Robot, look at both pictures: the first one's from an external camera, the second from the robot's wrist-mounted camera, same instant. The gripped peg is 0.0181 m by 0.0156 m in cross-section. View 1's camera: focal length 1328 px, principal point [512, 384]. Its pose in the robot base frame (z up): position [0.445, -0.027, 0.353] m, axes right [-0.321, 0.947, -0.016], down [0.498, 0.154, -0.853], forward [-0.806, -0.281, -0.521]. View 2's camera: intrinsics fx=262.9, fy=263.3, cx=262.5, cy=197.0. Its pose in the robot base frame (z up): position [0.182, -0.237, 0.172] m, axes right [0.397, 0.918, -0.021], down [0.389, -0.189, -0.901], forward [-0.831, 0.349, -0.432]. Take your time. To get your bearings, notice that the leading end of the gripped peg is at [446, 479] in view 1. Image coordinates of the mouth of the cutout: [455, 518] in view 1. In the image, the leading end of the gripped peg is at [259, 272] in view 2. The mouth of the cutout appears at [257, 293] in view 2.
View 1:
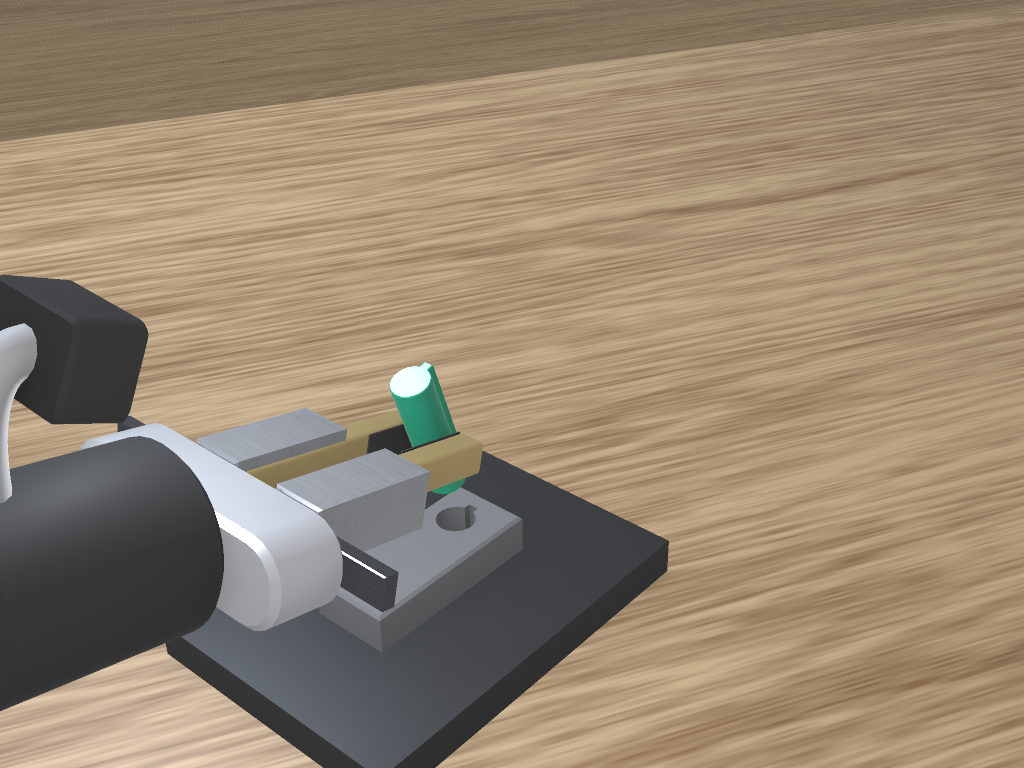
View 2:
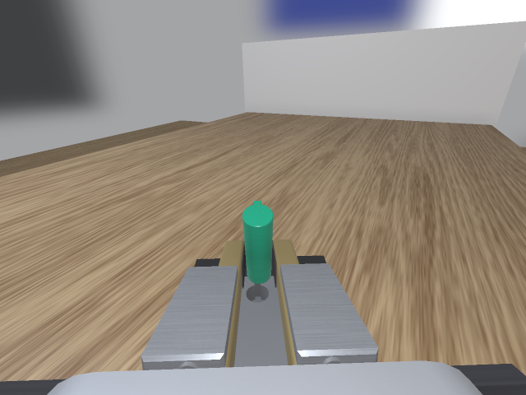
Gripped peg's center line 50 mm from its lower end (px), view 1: [413, 390]
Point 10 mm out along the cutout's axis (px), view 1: [454, 498]
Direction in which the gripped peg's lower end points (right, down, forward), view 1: [0.20, 0.69, 0.70]
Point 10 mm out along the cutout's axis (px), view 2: [257, 282]
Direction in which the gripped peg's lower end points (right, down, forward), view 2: [0.00, 0.73, 0.68]
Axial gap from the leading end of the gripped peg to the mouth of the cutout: 23.4 mm
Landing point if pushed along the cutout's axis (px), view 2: [260, 299]
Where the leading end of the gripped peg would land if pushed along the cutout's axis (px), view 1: [449, 527]

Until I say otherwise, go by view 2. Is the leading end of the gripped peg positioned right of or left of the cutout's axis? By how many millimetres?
Right, 1.6 mm

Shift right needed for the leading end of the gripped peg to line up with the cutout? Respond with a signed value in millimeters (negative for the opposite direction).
-1.6

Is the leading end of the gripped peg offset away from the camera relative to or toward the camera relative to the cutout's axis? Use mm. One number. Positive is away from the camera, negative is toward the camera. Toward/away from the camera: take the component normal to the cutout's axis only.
-5.8

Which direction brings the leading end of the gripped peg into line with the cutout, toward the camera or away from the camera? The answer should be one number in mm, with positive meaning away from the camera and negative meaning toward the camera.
5.8

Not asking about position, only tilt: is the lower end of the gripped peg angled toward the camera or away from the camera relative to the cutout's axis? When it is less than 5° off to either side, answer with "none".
Away

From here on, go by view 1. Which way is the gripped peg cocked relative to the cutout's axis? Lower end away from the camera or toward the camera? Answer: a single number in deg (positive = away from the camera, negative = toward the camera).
13

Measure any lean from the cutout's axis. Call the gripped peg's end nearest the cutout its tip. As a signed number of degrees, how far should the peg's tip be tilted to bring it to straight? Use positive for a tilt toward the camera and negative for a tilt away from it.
+13°

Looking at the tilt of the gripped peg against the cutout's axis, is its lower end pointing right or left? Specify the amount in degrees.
Right, 12°

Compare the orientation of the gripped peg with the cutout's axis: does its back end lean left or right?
Left
